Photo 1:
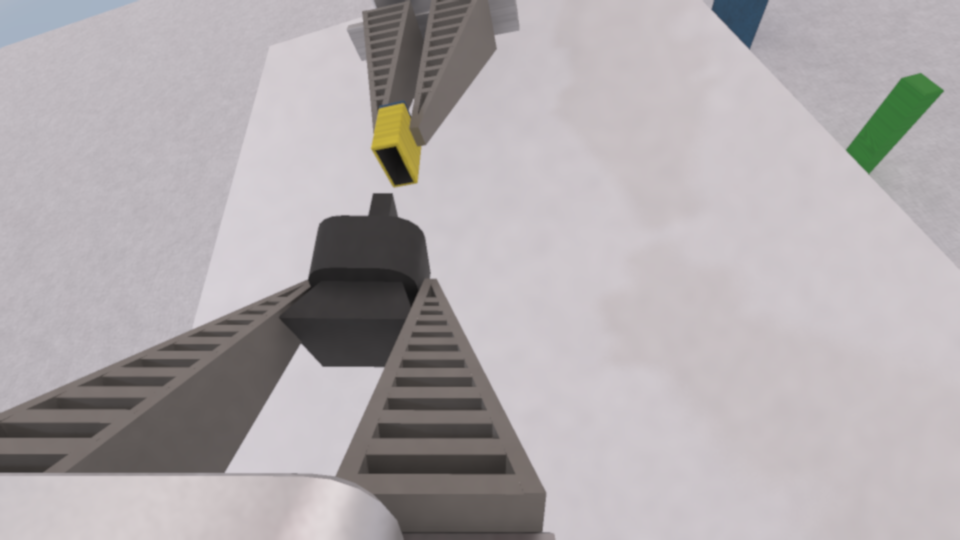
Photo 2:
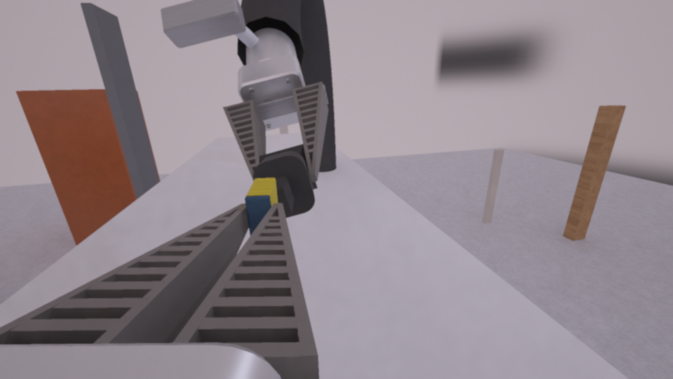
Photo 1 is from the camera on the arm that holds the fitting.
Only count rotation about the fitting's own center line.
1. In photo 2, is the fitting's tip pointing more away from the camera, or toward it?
toward
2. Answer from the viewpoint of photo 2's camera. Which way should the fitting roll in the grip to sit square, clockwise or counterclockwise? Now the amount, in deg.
clockwise, 1°
